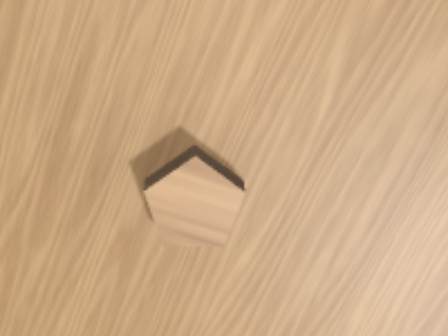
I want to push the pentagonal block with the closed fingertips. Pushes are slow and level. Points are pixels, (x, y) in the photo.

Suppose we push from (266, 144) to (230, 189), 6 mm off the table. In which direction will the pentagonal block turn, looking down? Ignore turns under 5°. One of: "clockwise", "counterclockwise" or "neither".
clockwise

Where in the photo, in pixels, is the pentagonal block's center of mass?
(194, 201)

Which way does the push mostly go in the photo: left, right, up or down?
down
